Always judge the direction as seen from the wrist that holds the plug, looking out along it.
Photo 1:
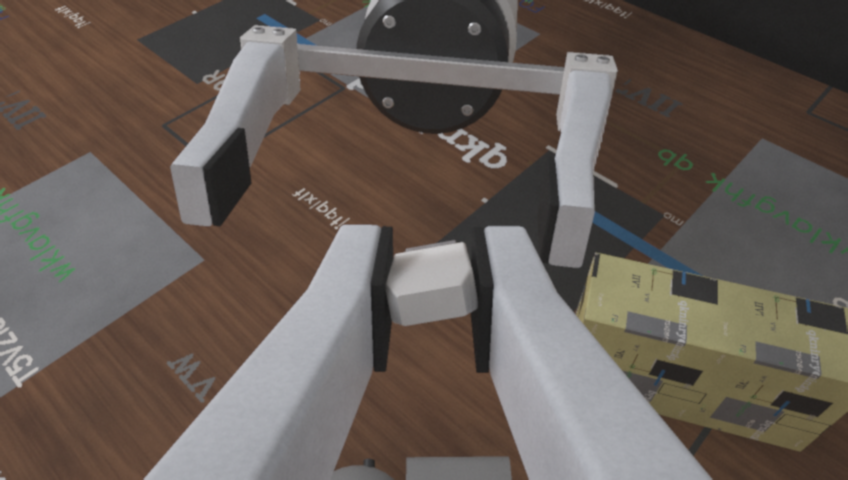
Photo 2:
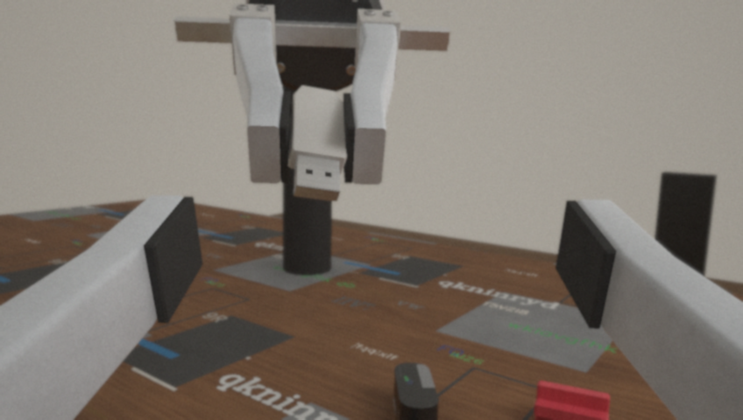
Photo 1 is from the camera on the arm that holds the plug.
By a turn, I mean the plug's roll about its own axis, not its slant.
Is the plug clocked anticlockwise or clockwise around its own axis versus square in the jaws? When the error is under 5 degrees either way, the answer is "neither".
Anticlockwise
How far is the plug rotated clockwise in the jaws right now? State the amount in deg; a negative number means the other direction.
-11
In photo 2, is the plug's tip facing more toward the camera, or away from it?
Toward
